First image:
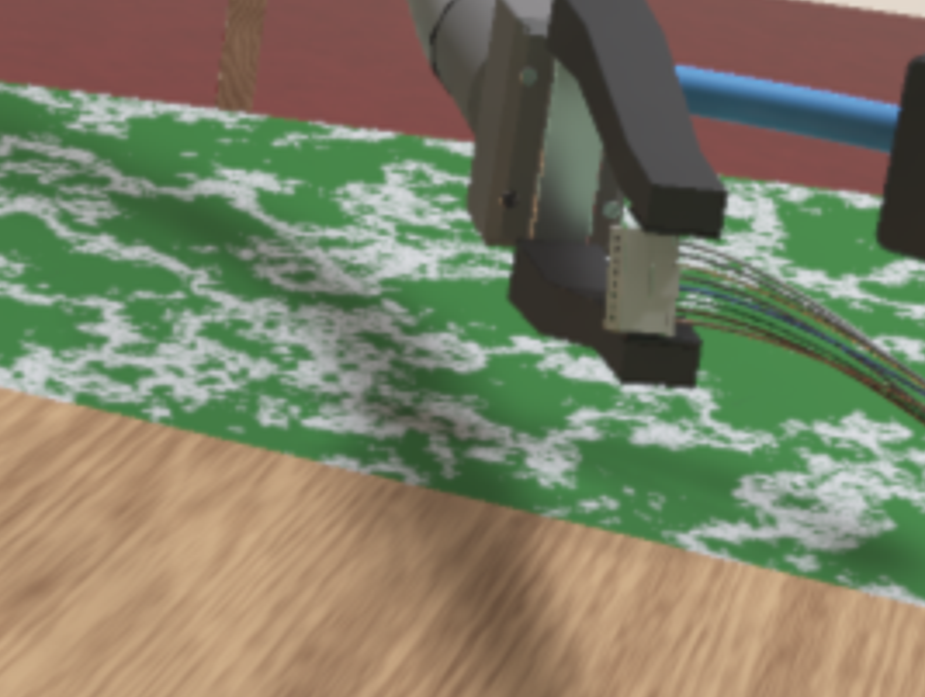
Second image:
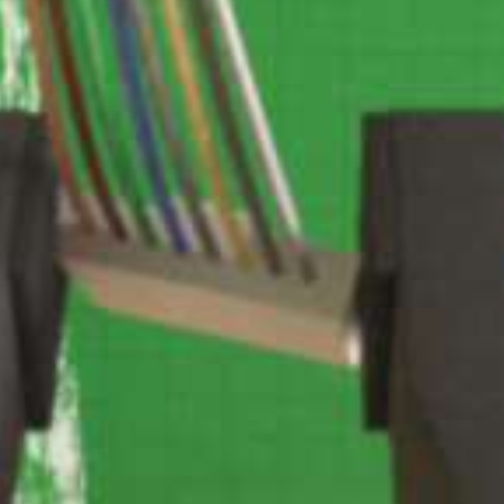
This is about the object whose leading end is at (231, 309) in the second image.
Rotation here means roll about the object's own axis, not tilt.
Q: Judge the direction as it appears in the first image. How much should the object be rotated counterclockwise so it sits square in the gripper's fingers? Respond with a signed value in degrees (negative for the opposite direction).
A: -15.3
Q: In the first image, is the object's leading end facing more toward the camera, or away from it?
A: Toward
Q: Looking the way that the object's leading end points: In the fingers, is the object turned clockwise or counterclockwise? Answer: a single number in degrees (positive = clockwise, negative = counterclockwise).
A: +15.3
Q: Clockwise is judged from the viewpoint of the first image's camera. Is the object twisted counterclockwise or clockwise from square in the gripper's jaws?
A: Counterclockwise
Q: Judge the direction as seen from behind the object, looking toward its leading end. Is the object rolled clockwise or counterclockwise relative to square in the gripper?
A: Clockwise
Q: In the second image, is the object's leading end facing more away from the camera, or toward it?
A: Away
